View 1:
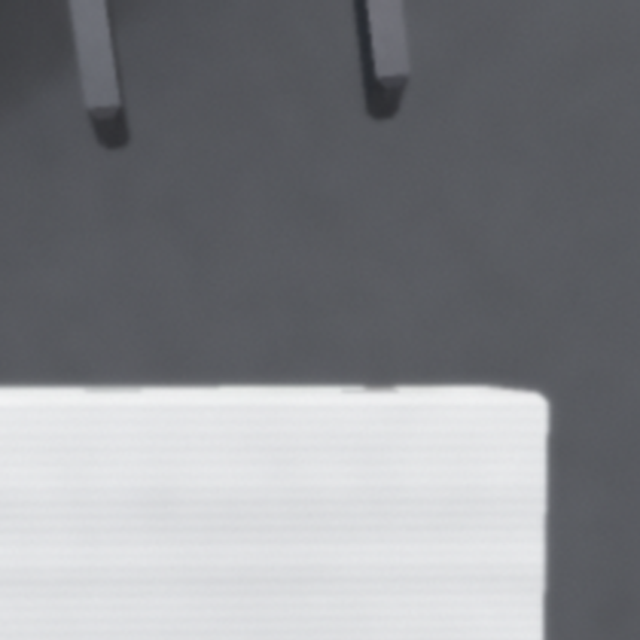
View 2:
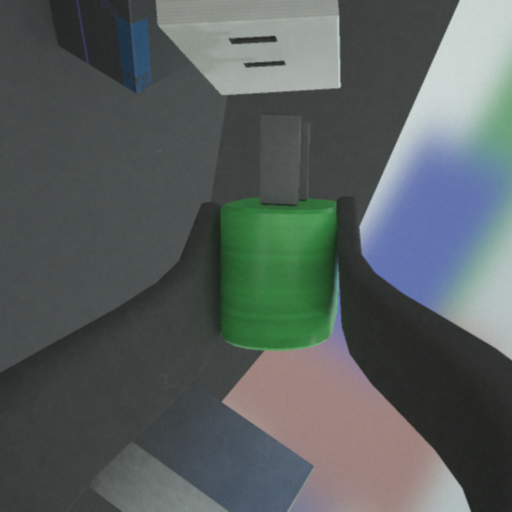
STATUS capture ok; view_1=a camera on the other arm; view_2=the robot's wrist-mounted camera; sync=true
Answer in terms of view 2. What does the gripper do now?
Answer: Tilt the held mains plug's tail end 5° right and 7° towards the camera, pivoting on its tip. Turn it 3° clockwise, as seen from its tail end. Shift the held mains plug 4.0 mm left and 1.5 mm away from the camera. Then push it straight in.
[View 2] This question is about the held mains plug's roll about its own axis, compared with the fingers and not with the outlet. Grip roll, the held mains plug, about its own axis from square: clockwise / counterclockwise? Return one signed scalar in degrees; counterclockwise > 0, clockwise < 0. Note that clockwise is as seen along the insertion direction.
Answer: 3
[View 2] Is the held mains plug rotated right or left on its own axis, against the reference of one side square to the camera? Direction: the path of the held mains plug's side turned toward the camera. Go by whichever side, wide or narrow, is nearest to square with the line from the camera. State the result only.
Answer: Left
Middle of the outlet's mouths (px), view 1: (241, 390)
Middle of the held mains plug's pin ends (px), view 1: (250, 118)
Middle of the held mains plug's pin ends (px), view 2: (287, 117)
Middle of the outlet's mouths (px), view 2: (259, 52)
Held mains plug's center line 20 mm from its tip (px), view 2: (285, 230)
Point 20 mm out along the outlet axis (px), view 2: (267, 165)
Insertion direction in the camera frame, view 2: [-0.07, -1.00, -0.01]
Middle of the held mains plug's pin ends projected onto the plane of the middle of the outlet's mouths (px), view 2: (282, 49)
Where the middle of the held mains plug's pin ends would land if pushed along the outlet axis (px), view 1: (258, 391)
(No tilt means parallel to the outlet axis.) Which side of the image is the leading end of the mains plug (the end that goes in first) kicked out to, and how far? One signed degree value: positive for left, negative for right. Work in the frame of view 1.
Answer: -6°
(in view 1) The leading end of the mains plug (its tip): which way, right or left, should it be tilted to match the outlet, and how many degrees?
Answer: Left, 6°
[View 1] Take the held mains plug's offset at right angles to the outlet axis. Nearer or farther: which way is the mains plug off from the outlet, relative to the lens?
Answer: Nearer
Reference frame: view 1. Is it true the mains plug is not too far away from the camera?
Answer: Yes
